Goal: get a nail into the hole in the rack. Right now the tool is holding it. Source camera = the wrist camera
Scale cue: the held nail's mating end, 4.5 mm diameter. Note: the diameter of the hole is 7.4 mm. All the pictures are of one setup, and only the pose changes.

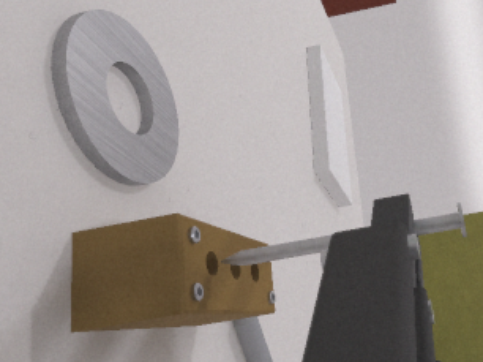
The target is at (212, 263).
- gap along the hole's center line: 3 mm

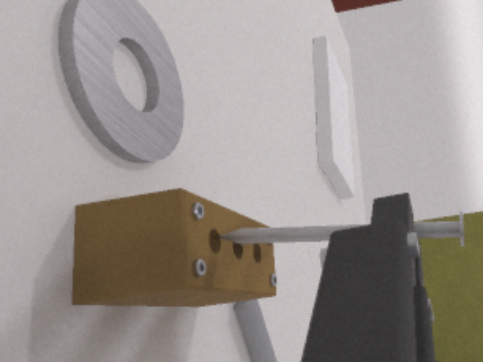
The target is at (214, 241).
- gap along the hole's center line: 1 mm

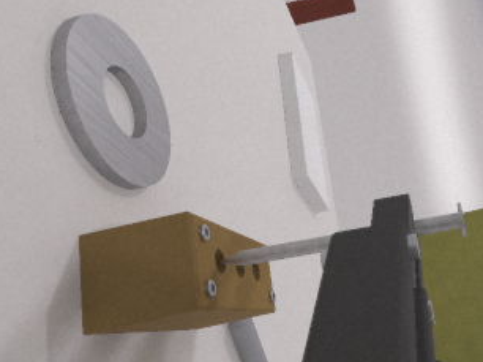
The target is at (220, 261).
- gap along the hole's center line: 1 mm

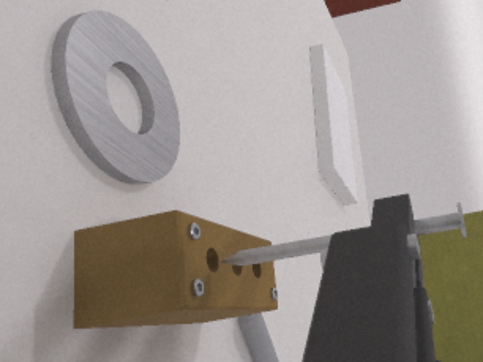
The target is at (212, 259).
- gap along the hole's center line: 3 mm

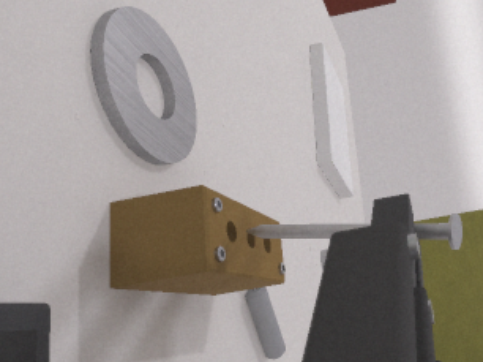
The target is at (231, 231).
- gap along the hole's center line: 6 mm

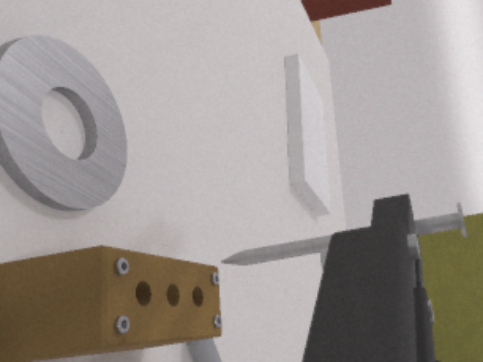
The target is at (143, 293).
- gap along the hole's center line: 23 mm

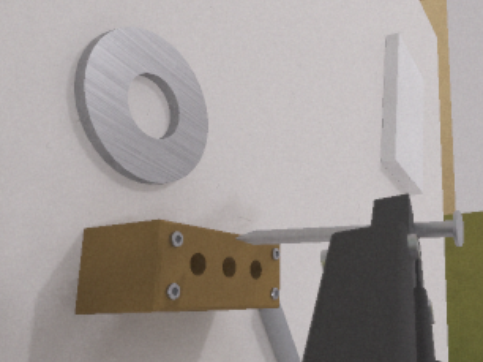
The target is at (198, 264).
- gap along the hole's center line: 14 mm

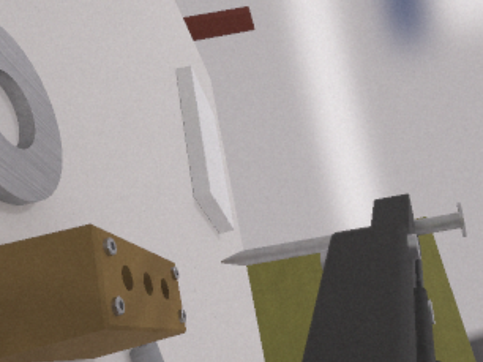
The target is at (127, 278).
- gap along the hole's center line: 24 mm
